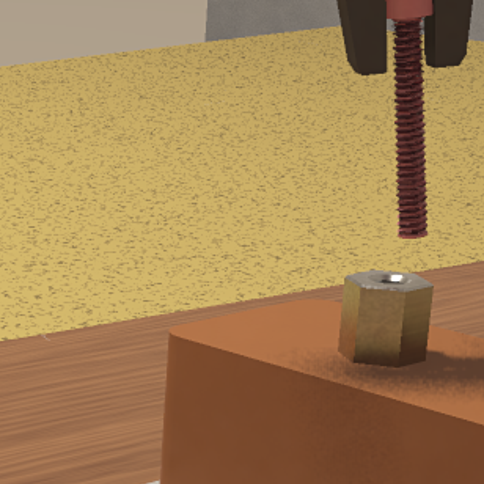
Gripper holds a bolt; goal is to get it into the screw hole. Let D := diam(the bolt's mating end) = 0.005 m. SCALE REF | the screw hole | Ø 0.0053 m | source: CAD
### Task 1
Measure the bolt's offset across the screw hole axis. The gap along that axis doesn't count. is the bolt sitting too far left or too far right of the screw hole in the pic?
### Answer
too far right
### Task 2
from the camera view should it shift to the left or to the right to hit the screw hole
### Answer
to the left
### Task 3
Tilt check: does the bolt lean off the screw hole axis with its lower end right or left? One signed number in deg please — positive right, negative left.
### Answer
7
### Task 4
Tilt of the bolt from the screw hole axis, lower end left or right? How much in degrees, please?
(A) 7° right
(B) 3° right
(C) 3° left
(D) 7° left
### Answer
A
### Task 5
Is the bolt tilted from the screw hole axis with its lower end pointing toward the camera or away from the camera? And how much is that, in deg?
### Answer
toward, 1°
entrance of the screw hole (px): (389, 279)
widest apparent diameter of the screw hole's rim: 33 px
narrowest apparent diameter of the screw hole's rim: 7 px
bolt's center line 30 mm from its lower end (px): (408, 45)
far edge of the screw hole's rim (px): (389, 275)
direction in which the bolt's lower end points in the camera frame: [0.10, 0.94, 0.32]
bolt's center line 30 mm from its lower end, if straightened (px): (432, 45)
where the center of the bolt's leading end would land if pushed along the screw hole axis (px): (408, 281)
